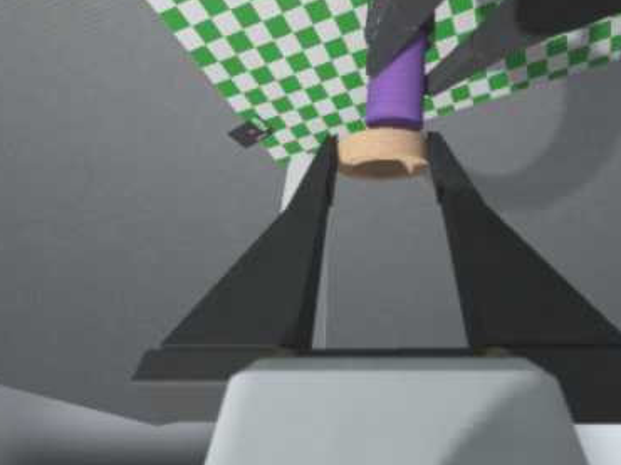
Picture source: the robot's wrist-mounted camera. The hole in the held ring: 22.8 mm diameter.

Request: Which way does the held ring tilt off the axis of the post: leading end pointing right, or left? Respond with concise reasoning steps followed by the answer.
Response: Leading end at (382, 145)
10 mm back along its center line: (383, 172)
If it were straight, that would be at (380, 172)
The difference has a component of 3.0 px right
At about 2.84 px/mm, that's 3.0 / 2.84 = 1.1 mm
Its tail end leans asin(1.1 / 10) = 6° that way, so its leading end points left
Answer: left

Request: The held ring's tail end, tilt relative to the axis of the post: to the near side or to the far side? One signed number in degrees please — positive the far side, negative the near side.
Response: -1

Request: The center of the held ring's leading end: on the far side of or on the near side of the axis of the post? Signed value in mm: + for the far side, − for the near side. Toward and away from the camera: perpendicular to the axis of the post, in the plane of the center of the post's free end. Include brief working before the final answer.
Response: Leading end at (382, 145), post at (393, 124)
Gap along the axis ≈ 8.5 mm
Pushed straight on, it lands at (384, 123)
Its miss has a component of 0.2 px to the near side
Scale that way ≈ 1.02 px/mm
Offset = 0.2 / 1.02 = 0.2 mm
Answer: -0.2
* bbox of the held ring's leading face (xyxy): [337, 127, 428, 159]
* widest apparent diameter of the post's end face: 59 px
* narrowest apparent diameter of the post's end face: 22 px
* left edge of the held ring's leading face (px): (337, 146)
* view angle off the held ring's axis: 70°
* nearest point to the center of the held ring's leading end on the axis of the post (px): (392, 146)
